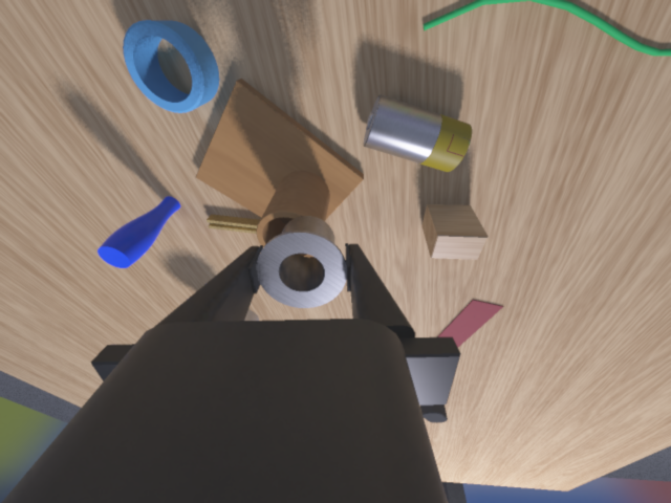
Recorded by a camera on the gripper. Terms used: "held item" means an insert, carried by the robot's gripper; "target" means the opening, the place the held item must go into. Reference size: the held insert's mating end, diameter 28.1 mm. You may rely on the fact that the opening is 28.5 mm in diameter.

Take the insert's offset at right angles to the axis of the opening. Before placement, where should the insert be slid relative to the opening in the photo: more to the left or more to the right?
It should be slid more to the left.

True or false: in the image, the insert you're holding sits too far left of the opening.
False

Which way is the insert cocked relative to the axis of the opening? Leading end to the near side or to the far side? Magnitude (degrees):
14° to the far side

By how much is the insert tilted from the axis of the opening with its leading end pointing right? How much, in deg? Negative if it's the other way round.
-1

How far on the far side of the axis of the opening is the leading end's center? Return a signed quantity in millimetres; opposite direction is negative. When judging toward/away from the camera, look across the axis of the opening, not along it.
-5.8

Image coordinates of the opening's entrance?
(288, 238)

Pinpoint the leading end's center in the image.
(308, 240)

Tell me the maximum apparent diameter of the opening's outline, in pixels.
53

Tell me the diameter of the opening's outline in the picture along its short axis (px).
39

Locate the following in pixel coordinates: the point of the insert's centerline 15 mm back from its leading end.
(305, 255)

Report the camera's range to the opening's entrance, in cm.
14.3 cm

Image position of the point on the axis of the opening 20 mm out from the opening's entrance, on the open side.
(279, 265)

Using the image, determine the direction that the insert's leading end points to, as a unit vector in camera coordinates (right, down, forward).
[-0.01, -0.46, 0.89]

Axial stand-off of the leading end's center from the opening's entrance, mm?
3.5 mm

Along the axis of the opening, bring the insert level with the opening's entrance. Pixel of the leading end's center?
(309, 236)
